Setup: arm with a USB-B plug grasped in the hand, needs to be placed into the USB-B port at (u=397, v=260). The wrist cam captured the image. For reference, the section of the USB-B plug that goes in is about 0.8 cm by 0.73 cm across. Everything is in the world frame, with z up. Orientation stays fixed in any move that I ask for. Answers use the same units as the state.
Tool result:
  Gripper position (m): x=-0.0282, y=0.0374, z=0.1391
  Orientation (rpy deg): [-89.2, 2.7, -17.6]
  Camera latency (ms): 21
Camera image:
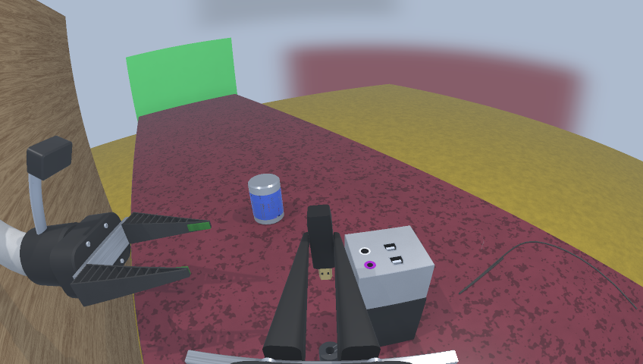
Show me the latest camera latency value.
21 ms
